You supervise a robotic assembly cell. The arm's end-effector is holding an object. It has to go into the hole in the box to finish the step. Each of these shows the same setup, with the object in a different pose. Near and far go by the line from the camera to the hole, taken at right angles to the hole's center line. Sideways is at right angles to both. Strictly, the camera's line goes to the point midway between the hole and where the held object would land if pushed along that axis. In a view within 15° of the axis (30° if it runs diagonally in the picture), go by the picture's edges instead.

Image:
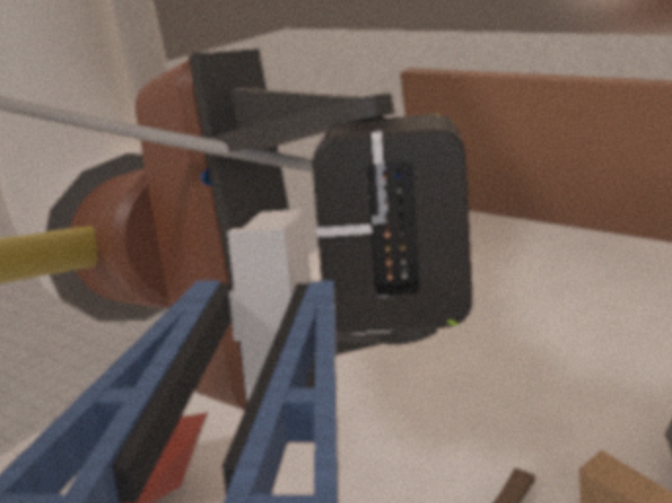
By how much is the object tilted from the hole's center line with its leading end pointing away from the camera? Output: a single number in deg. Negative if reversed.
0

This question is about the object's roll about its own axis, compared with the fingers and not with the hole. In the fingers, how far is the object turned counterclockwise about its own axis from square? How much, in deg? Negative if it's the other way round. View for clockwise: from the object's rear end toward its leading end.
5

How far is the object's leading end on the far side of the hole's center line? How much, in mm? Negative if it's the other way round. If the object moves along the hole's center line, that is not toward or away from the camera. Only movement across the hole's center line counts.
10.9

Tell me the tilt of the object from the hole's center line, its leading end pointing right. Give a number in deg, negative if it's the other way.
5

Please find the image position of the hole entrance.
(393, 229)

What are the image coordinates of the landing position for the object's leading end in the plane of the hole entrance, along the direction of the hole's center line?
(298, 260)

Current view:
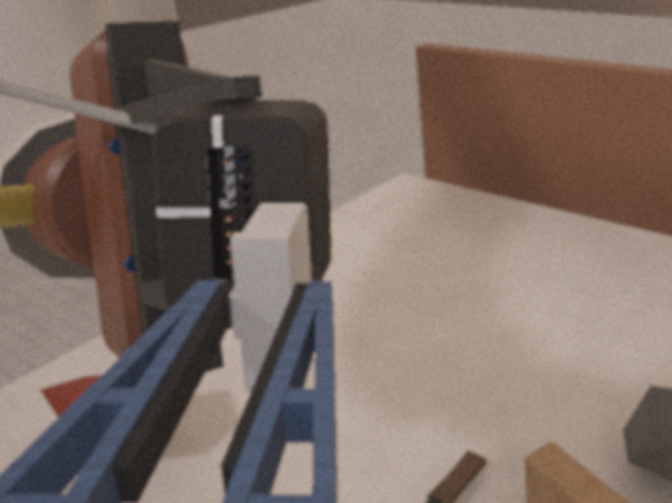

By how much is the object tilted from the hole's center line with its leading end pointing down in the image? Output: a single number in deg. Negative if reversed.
-6

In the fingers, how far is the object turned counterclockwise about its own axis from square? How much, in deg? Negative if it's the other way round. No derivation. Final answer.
0

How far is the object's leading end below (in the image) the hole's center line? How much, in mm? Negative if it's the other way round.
6.8

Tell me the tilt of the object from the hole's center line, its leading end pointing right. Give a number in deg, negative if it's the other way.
0

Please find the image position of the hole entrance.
(232, 214)

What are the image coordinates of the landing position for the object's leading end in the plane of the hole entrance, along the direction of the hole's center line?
(302, 247)

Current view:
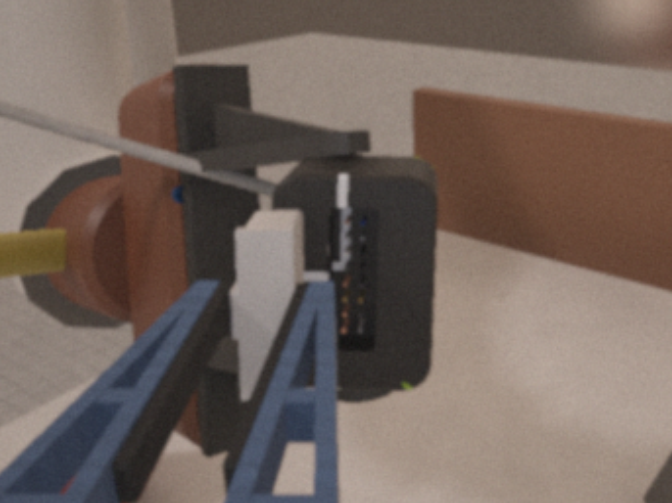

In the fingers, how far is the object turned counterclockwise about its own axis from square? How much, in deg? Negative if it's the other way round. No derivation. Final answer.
0

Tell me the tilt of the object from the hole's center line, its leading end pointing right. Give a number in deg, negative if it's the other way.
-3

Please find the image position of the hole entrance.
(352, 279)

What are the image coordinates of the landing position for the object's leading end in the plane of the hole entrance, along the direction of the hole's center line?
(282, 279)

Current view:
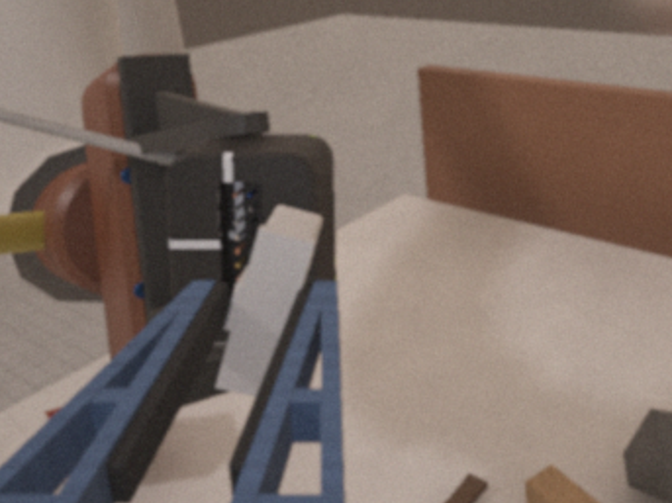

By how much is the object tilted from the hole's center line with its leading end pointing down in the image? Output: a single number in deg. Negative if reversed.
-2

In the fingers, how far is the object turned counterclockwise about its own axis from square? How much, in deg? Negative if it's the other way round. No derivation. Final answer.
-17

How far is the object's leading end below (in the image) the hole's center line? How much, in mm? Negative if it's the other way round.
-0.1

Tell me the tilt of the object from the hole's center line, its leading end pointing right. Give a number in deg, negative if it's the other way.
-4

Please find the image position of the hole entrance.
(242, 247)

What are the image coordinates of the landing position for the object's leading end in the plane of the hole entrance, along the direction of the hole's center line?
(302, 246)

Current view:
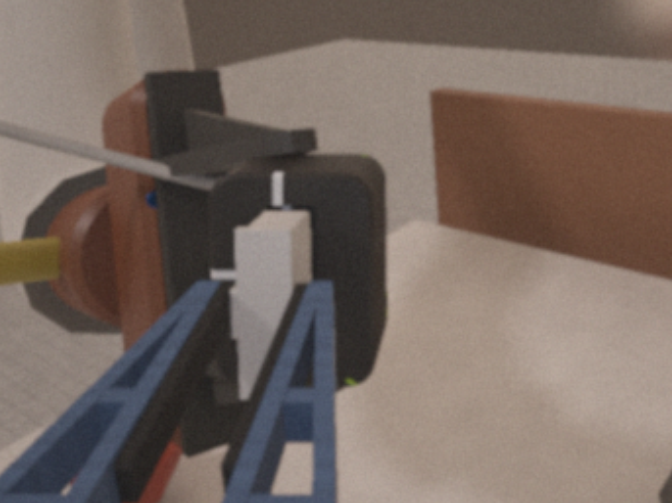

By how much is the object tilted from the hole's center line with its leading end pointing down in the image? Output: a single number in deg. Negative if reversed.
0

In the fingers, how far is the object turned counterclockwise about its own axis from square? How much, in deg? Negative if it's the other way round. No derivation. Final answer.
0

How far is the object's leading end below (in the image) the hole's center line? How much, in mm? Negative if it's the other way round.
0.0

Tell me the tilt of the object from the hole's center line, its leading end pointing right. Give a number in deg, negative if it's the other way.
0

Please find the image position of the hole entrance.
(291, 277)

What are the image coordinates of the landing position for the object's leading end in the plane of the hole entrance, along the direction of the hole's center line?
(291, 277)

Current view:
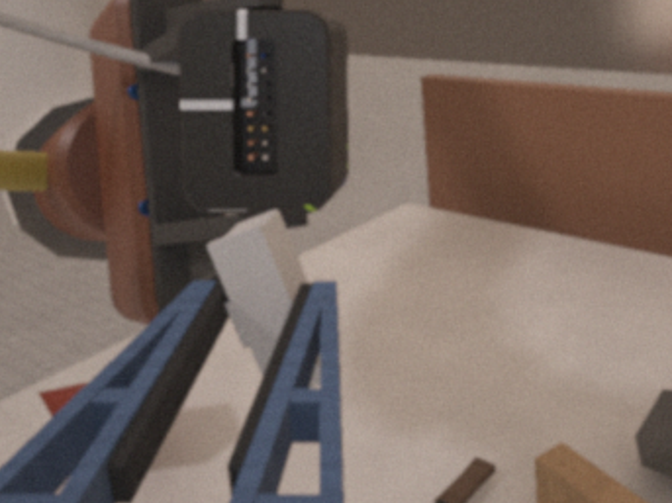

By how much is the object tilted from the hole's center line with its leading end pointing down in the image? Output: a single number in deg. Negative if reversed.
-1

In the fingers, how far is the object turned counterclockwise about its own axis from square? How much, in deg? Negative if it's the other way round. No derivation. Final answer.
21

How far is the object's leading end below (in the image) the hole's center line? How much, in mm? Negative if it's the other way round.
31.1

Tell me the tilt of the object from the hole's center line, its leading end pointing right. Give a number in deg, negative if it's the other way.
-4

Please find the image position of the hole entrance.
(254, 107)

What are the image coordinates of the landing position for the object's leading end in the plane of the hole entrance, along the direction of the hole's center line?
(303, 258)

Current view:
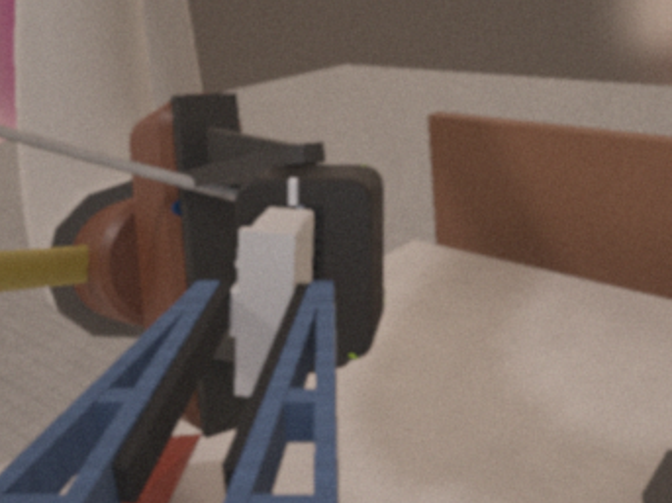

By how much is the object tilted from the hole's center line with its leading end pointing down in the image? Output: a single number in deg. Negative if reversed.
-5

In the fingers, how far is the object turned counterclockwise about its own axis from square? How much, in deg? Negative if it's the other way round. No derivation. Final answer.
-4

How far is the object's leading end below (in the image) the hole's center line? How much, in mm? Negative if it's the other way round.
-6.3

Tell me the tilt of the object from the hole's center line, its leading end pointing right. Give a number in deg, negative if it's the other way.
0

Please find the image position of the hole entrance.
(304, 266)

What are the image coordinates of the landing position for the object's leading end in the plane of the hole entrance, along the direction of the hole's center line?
(320, 238)

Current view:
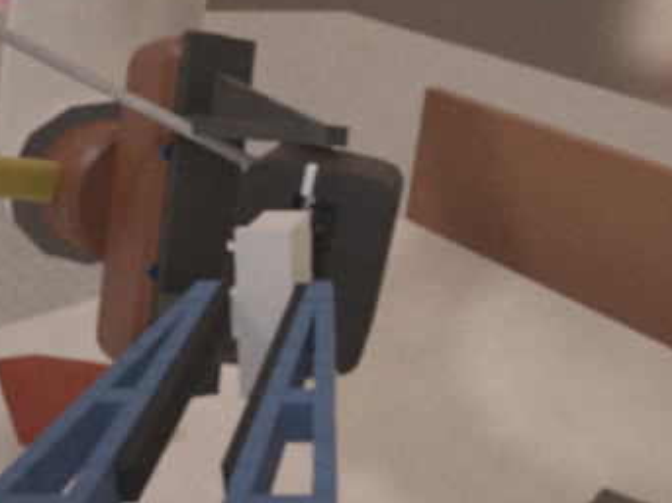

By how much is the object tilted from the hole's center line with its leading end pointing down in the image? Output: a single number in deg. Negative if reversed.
0

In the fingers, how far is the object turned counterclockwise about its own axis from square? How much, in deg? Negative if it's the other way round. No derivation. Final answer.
0

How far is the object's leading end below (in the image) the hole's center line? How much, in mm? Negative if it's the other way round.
-0.1

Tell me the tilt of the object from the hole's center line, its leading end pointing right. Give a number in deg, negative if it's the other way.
0

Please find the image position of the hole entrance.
(302, 264)

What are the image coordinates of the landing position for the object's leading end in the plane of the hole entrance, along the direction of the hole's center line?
(301, 263)
